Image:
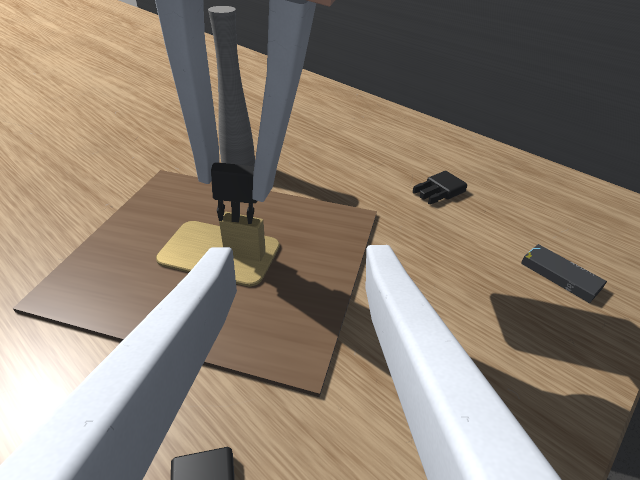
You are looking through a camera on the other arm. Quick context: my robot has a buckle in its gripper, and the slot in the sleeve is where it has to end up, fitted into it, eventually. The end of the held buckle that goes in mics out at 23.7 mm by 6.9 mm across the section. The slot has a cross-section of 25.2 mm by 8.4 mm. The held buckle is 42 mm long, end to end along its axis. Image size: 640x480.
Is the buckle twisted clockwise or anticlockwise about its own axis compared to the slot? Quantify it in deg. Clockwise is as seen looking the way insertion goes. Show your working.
Across its tip, its midline runs from [219, 217] to [252, 220]
Matched to the slot, that would run from [220, 214] to [251, 223]
So it's rolled about 16° anticlockwise
Answer: Anticlockwise, 16°

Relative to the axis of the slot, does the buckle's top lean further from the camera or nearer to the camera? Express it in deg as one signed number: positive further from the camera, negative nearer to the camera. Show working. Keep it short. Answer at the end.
If it were straight, the buckle would be seen about 52° from end-on
It's seen about 44° from end-on
Its top leans 52 - 44 = 8° nearer to the camera, so its tip points further from the camera
Answer: -8

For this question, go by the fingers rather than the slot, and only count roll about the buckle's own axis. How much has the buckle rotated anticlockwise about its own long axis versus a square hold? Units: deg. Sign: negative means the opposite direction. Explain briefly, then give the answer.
Across its tip, its midline runs from [219, 217] to [252, 220]
Square in the fingers, that would run from [221, 213] to [250, 223]
So it's rolled about 18° anticlockwise
Answer: 18

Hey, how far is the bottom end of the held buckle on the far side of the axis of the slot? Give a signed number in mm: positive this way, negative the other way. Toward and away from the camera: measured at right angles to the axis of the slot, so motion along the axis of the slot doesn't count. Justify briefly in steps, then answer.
Tip at [235, 218], slot at [241, 219]
Gap along the axis ≈ 1.7 mm
Pushed straight in, it lands at [236, 220]
Its miss has a component of 0.6 px nearer to the camera
Scale that way ≈ 0.93 px/mm
Offset = 0.6 / 0.93 = 0.6 mm
Answer: -0.6
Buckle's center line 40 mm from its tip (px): [235, 171]
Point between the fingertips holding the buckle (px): [235, 183]
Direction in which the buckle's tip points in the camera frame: [-0.13, 0.66, 0.74]
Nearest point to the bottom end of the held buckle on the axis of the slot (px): [240, 217]
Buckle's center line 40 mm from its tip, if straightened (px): [229, 166]
